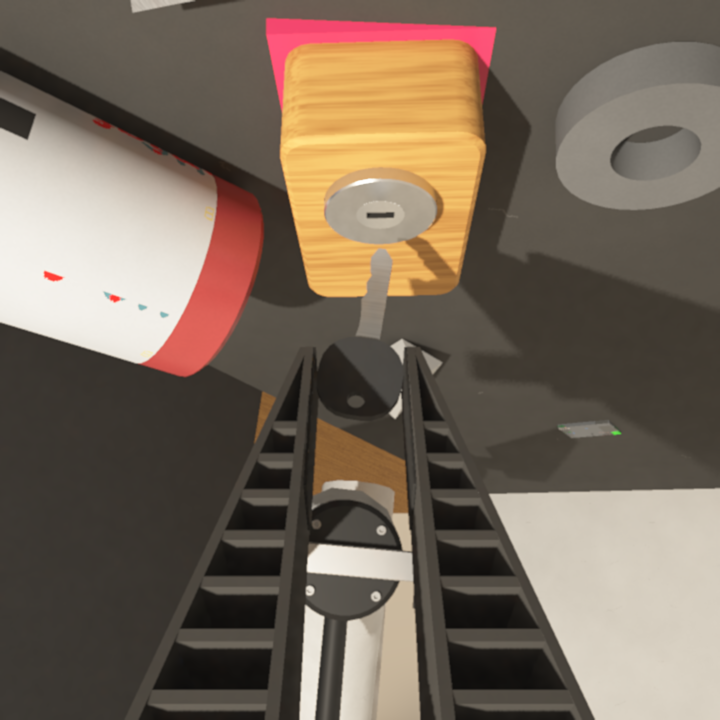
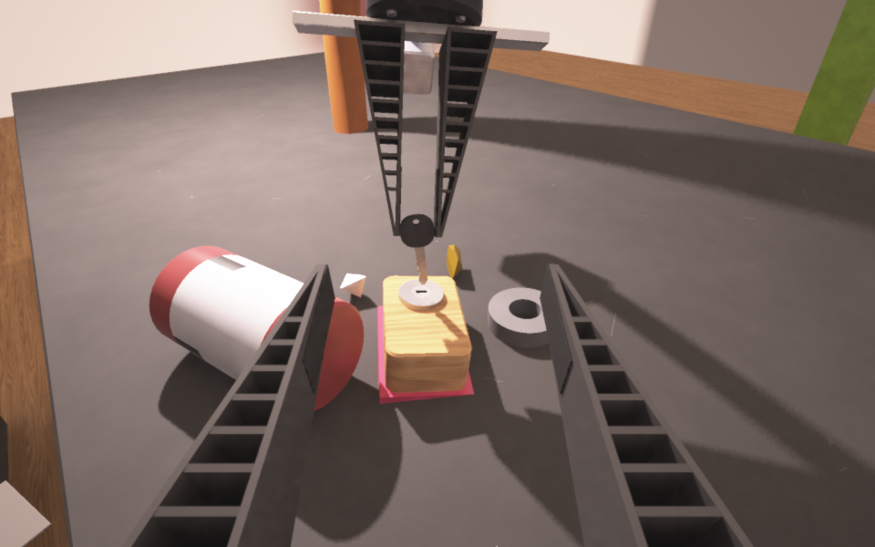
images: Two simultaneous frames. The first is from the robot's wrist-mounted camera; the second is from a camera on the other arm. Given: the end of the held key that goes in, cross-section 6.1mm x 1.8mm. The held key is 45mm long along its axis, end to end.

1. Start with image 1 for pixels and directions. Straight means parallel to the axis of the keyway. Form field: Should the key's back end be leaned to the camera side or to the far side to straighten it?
The back end should be leaned 4° to the far side.
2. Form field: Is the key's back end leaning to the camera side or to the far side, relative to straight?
The back end leans 4° to the camera side.
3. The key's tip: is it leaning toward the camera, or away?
away
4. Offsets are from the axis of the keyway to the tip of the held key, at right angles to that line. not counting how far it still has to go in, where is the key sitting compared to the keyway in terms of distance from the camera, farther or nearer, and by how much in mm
farther, 3 mm
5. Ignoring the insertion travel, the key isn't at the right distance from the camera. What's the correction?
Bring it closer to the camera.
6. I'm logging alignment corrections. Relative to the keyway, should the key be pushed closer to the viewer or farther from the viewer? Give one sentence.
It should be pushed closer to the viewer.
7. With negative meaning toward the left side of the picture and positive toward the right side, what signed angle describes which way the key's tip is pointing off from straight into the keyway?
+9°
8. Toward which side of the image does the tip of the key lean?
Right
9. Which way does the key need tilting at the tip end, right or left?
Left
